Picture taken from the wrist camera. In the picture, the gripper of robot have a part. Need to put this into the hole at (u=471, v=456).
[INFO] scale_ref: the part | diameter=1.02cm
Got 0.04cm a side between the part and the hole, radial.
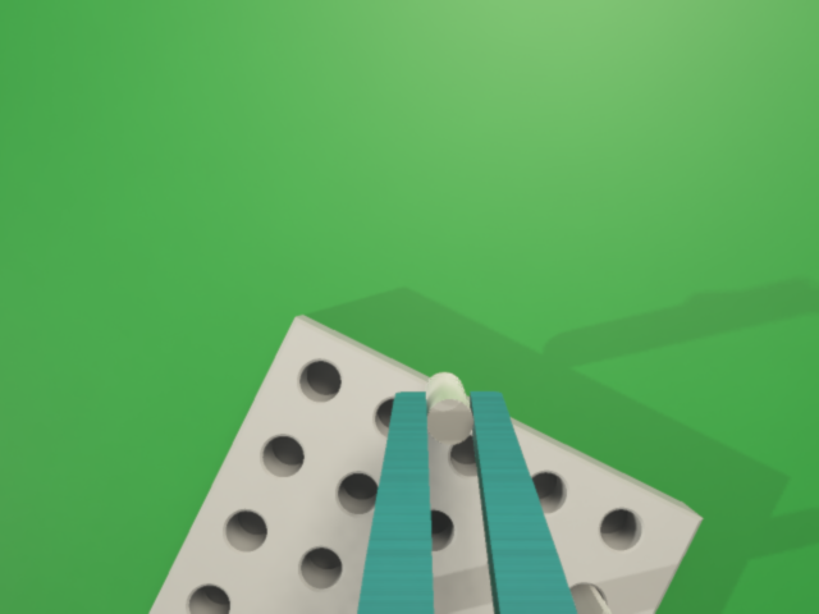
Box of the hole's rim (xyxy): [450, 435, 492, 477]

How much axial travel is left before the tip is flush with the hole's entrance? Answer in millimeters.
Unclear when looking along the axis: roughly 0 to 22 mm. A look from the side would help.

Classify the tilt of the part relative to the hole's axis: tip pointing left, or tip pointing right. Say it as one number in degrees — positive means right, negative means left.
0
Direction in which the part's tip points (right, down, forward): [0.00, -0.09, 1.00]

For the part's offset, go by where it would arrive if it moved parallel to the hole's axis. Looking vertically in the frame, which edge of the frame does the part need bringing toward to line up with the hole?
The bottom edge

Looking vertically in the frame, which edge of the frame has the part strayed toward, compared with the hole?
The top edge
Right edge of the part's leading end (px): (461, 391)
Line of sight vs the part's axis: 11 deg
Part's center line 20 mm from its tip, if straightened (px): (447, 401)
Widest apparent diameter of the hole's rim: 42 px
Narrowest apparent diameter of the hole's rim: 41 px

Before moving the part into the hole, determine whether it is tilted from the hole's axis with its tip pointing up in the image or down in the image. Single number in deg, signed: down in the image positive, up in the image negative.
-4
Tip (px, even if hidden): (444, 391)
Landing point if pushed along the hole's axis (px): (443, 390)

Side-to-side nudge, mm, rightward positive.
7.3 mm
